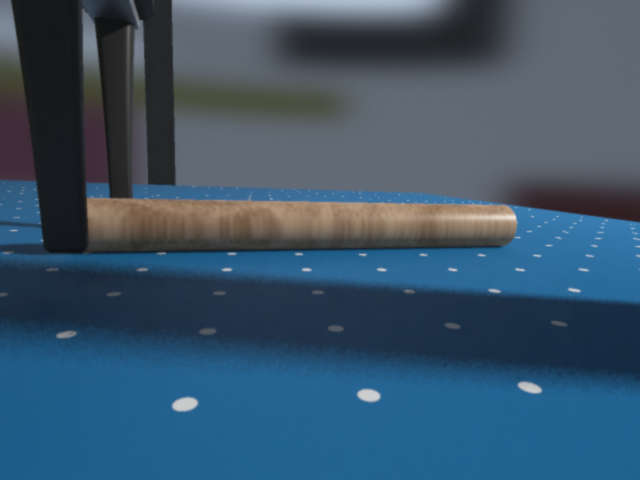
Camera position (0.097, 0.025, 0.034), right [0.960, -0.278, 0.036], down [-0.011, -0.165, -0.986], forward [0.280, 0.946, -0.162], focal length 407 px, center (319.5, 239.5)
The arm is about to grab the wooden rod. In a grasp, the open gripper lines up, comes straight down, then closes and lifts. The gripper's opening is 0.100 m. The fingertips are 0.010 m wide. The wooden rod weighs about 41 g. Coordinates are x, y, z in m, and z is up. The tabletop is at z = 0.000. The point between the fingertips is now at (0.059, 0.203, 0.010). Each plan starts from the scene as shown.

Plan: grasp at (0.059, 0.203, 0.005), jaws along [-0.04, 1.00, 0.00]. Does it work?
No

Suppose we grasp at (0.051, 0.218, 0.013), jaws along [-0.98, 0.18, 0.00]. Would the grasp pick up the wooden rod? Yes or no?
No

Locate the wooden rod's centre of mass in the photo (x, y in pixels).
(317, 225)

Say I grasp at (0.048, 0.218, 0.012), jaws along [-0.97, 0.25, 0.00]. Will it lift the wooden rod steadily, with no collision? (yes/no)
no

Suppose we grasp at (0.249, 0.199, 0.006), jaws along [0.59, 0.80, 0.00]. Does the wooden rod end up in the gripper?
No.

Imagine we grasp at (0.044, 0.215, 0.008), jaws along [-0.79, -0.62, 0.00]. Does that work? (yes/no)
no
